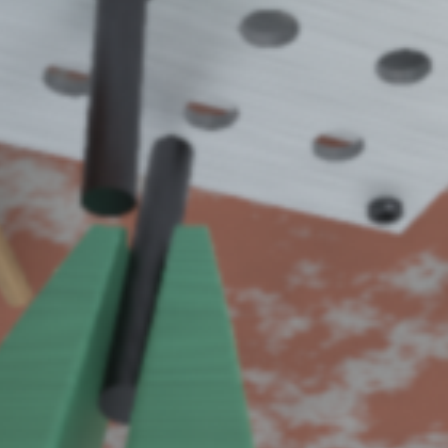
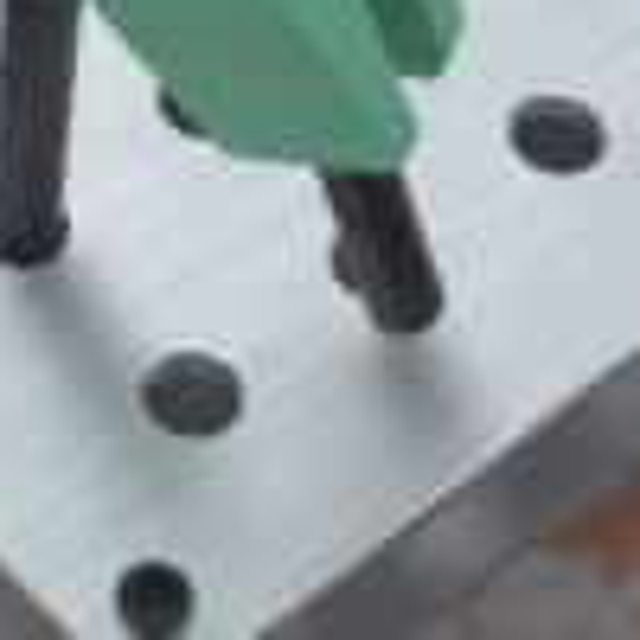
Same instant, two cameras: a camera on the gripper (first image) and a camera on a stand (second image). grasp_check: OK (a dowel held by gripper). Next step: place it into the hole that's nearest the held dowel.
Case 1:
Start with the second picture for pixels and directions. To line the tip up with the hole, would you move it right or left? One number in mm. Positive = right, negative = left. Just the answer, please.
-2.3
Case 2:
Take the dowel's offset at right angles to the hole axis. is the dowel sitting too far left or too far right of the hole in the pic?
too far right
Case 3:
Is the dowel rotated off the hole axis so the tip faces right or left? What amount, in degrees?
right, 19°
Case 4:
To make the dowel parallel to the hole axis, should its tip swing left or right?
left
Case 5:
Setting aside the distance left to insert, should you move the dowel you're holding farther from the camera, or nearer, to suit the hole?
Farther
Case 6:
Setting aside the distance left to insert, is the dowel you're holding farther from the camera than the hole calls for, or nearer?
Nearer
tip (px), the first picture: [172, 153]
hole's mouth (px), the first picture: [210, 114]
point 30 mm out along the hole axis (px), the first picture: [207, 336]
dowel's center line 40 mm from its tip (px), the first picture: [128, 393]
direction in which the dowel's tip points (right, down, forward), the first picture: [-0.01, -0.55, 0.83]
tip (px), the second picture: [406, 304]
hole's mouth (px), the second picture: [379, 261]
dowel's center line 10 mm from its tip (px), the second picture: [371, 204]
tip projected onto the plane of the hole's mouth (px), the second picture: [402, 333]
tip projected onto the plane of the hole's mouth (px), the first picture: [173, 131]
